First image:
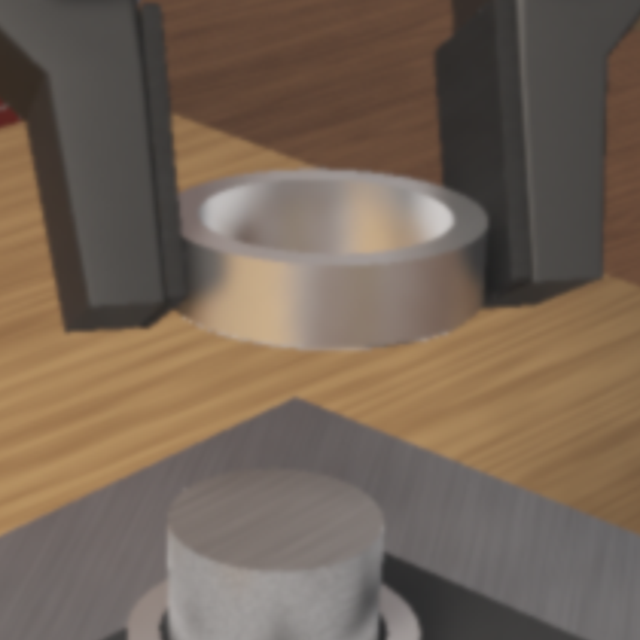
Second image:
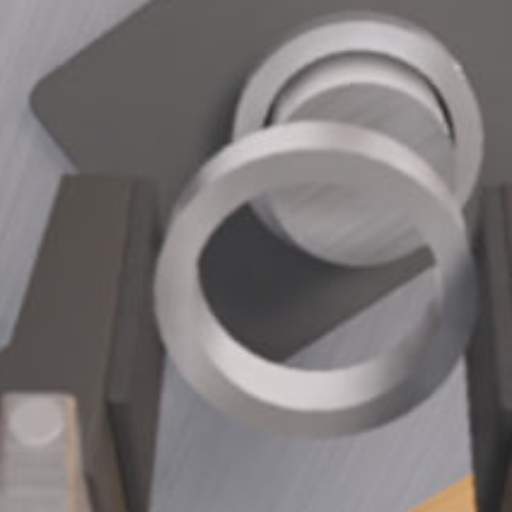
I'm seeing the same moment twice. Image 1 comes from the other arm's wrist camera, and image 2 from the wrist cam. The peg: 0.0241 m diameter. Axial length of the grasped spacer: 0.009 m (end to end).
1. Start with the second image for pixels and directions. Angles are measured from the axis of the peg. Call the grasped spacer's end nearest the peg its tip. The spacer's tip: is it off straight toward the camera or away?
Toward, by 4°.
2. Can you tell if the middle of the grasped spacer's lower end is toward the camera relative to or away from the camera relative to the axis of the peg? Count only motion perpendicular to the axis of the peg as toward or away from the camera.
Away
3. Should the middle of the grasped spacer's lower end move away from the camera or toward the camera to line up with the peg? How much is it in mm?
Toward, 3 mm
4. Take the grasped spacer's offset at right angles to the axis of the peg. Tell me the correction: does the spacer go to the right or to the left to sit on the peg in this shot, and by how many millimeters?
To the right, 6 millimeters
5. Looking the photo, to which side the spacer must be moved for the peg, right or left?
Right
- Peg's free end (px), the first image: (275, 518)
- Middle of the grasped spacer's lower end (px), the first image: (324, 295)
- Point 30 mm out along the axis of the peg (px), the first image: (280, 256)
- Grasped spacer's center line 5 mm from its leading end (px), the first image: (325, 248)
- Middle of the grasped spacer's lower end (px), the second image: (317, 266)
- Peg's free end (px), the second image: (361, 175)
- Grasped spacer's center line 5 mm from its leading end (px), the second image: (316, 285)
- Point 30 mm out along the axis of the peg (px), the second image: (371, 256)
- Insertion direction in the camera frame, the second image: [-0.01, -0.34, 0.94]
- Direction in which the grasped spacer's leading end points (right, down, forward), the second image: [0.00, -0.41, 0.91]
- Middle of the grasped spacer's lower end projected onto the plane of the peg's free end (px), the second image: (316, 201)
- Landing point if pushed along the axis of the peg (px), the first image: (317, 499)
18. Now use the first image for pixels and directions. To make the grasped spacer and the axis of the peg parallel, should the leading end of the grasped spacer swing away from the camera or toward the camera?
Away
